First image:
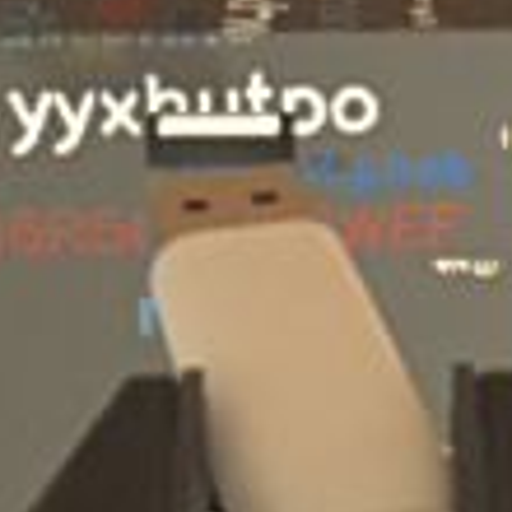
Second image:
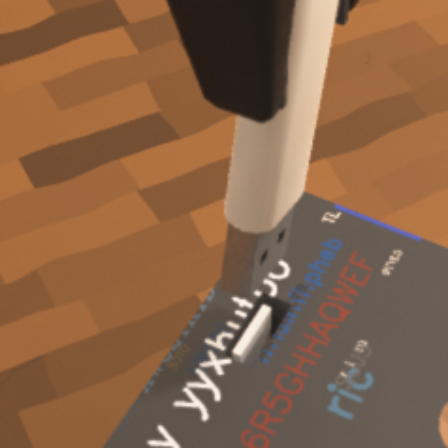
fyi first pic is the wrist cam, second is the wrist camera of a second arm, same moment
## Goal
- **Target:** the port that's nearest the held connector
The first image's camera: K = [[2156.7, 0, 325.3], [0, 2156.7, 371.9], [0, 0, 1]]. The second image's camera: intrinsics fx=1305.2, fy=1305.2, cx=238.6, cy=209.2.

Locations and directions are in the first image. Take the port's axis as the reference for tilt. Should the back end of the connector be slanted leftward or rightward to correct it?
It should be slanted leftward.

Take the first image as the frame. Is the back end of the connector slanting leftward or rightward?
It slants rightward.

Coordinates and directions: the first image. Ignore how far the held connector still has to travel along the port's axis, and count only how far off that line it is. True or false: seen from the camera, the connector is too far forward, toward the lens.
True

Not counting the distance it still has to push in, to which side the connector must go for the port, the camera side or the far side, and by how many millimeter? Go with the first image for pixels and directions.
To the far side, 1 mm.

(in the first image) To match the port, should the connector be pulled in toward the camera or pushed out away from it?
Pushed out
